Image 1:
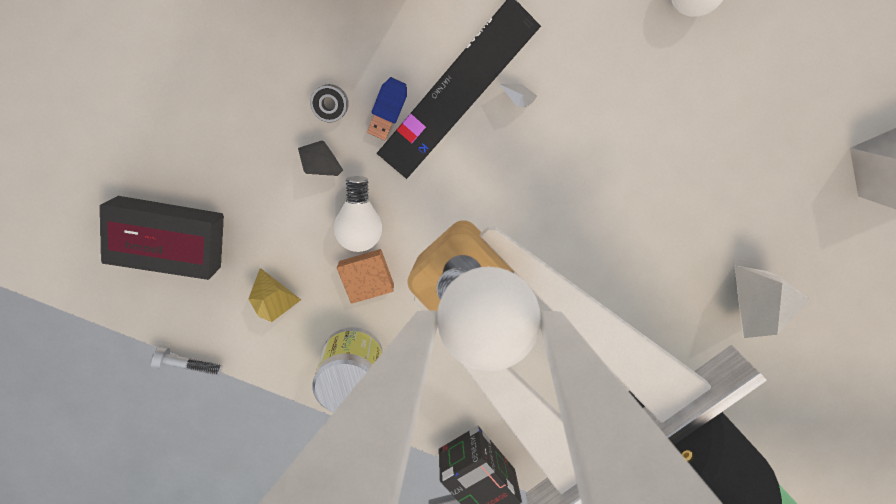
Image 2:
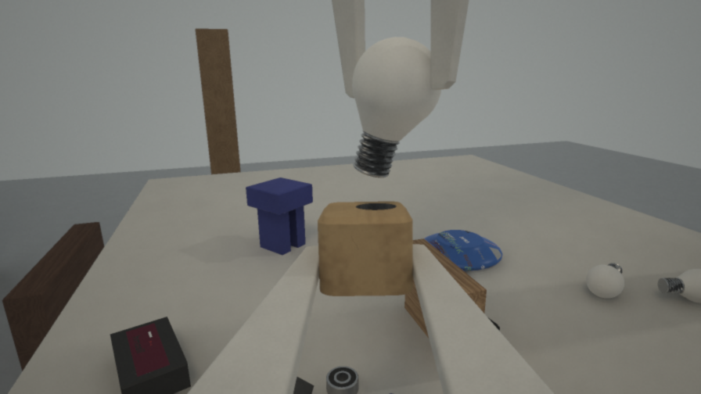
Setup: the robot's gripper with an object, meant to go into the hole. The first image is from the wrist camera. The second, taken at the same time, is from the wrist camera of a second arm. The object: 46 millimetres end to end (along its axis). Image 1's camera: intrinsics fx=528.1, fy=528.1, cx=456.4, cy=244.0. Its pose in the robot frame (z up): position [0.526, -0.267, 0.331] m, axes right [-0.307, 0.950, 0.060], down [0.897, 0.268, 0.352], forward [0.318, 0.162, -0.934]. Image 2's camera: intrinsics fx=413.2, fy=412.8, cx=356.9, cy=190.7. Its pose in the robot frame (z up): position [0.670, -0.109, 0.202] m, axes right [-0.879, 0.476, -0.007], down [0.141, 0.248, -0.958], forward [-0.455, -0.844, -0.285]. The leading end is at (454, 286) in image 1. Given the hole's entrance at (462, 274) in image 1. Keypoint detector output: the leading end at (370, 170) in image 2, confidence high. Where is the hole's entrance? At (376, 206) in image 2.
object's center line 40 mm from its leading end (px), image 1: (500, 328)
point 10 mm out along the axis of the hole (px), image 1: (461, 283)
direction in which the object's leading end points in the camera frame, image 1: [-0.31, -0.22, 0.92]
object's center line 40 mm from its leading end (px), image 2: (404, 58)
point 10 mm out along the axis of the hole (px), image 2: (375, 179)
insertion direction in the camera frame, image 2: [0.02, 0.99, 0.13]
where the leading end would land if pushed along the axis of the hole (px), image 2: (371, 205)
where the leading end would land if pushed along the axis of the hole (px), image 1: (456, 274)

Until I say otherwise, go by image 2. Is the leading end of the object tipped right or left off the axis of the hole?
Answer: left

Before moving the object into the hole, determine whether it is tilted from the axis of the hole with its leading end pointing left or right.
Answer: left

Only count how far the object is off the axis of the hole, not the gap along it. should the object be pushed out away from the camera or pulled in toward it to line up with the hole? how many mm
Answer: pulled in toward the camera, 1.2 mm

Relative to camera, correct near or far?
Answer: Near

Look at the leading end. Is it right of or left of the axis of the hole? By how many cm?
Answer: left, 0.18 cm

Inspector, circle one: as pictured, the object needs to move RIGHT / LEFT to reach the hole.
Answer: Right

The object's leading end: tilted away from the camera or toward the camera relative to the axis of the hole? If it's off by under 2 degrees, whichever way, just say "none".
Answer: away
